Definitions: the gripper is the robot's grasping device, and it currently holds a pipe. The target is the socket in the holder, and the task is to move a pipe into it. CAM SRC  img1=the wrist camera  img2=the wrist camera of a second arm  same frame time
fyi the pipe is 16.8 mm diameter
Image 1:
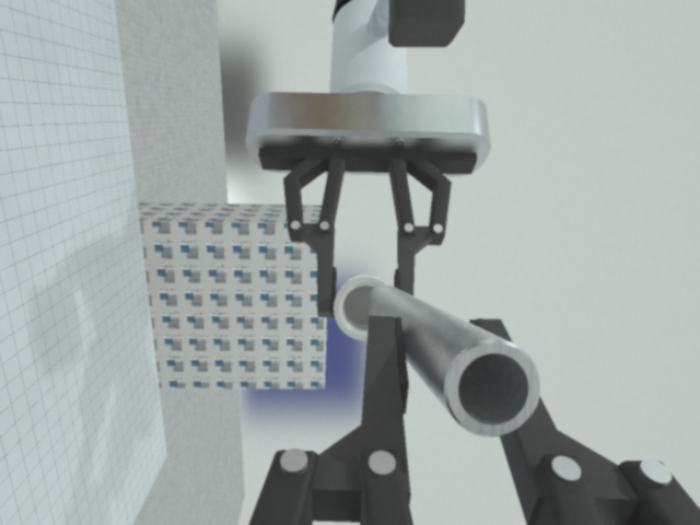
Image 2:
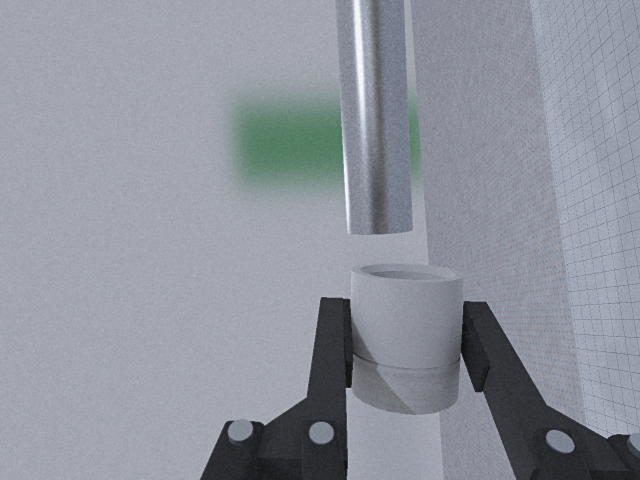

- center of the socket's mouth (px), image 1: (365, 309)
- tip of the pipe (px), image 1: (384, 303)
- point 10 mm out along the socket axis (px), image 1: (366, 311)
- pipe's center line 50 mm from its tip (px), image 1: (406, 321)
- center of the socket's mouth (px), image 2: (406, 271)
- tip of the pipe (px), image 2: (379, 231)
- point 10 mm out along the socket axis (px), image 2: (408, 234)
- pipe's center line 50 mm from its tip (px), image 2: (370, 31)
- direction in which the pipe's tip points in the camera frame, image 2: [0.06, 0.99, 0.09]
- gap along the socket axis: 10.9 mm
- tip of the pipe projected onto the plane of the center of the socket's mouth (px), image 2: (378, 272)
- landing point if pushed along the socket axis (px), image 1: (383, 301)
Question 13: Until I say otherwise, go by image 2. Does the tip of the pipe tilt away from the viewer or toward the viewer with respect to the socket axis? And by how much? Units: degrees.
away, 1 degree
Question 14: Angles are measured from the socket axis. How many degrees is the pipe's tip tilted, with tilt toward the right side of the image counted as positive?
5°
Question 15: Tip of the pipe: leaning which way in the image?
Right
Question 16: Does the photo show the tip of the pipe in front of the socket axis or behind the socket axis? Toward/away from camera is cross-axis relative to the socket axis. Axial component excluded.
in front
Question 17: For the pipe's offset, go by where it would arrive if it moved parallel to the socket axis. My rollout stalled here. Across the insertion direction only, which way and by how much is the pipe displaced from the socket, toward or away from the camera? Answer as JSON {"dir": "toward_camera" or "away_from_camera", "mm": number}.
{"dir": "toward_camera", "mm": 5.1}
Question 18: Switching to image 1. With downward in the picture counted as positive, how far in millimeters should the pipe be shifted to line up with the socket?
+3.7 mm
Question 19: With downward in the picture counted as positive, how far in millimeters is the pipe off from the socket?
-3.7 mm
